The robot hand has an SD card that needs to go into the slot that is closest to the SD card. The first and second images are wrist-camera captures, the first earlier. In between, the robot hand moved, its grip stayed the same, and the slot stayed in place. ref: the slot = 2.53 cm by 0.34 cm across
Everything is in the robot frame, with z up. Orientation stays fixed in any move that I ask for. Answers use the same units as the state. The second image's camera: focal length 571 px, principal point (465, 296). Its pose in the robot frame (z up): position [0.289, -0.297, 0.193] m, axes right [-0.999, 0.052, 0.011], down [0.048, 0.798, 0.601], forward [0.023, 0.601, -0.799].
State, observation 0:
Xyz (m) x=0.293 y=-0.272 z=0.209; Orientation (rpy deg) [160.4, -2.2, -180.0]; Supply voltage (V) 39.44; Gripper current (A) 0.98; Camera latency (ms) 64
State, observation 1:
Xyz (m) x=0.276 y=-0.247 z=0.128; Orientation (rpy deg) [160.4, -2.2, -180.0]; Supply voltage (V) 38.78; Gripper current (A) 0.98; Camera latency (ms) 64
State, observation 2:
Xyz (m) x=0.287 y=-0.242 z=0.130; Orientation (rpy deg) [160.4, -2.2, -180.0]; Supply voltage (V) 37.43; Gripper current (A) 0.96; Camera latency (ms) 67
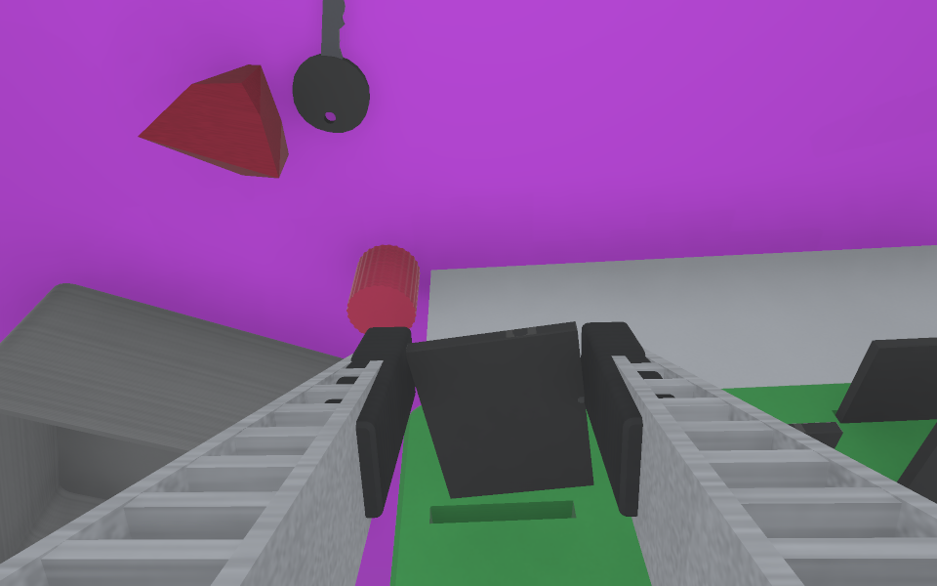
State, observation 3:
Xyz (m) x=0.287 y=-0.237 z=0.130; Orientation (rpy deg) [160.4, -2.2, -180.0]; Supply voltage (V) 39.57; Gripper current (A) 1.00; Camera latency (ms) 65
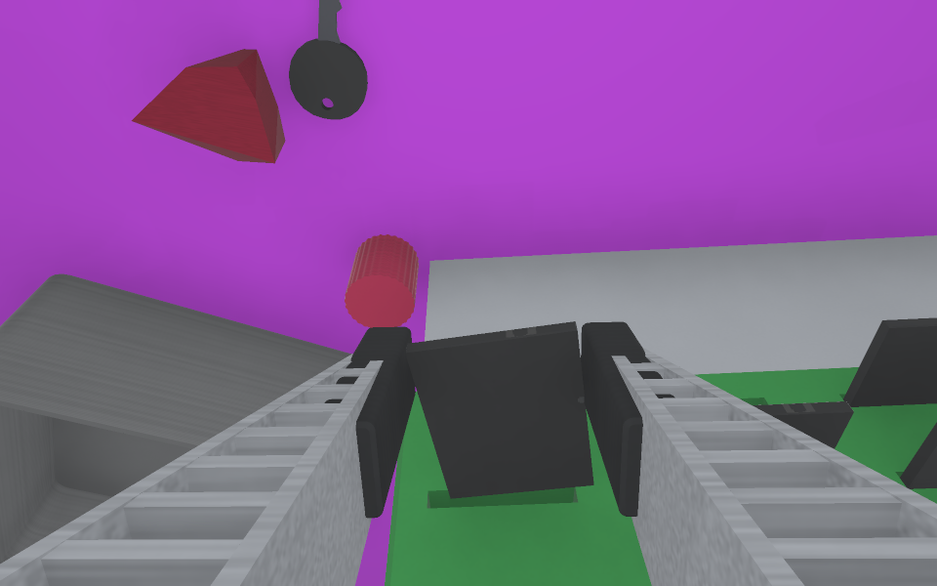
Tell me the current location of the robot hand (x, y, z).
x=0.287 y=-0.237 z=0.130

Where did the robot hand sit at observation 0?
x=0.293 y=-0.272 z=0.209

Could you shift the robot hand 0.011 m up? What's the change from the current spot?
x=0.000 y=0.000 z=0.011
